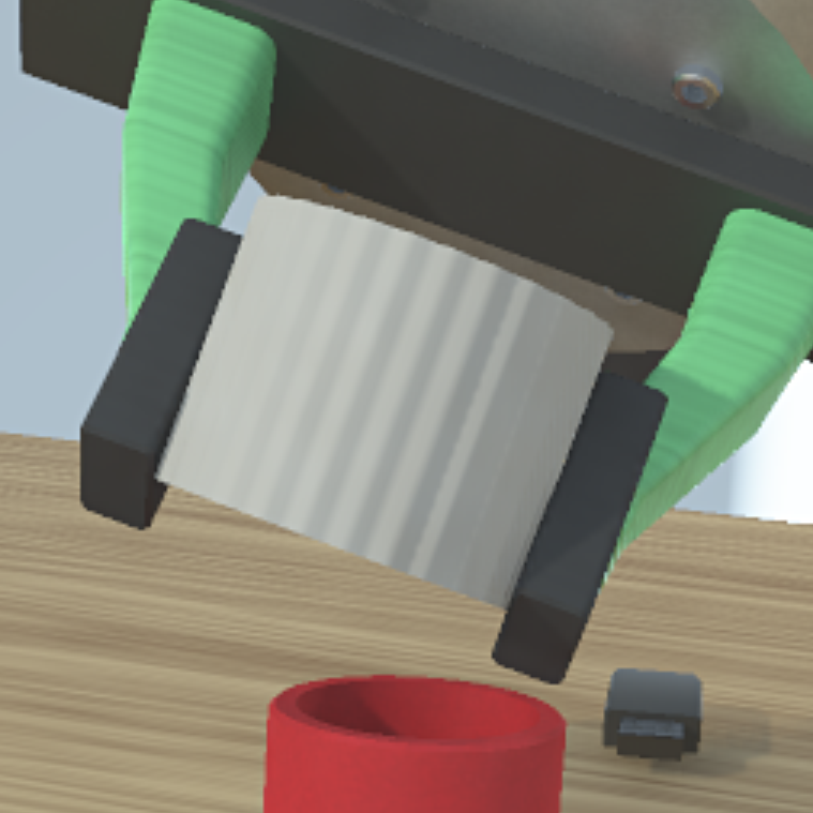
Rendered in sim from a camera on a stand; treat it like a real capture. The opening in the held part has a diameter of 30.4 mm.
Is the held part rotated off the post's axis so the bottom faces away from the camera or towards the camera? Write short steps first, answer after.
If it were straight, the held part would be seen about 80° from end-on
It's seen about 90° from end-on
Its top leans 90 - 80 = 10° away from the camera, so its bottom points towards the camera
So: towards
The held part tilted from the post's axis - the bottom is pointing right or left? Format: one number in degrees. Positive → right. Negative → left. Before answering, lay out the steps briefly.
Bottom at (332, 544)
20 mm back along its center line: (405, 347)
If it were straight, that would be at (343, 334)
The difference has a component of 62.6 px right
At about 10.6 px/mm, that's 62.6 / 10.6 = 5.9 mm
Its top leans asin(5.9 / 20) = 17° that way, so its bottom points left
So: -17
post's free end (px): (417, 708)
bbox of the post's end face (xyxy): [275, 675, 560, 744]
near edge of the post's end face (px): (418, 743)
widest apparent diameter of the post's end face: 286 px
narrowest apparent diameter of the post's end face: 67 px
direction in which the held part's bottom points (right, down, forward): [-0.35, 0.94, 0.05]
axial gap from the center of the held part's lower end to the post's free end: 15.5 mm
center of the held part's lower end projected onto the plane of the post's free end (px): (323, 702)
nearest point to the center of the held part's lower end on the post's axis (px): (427, 550)
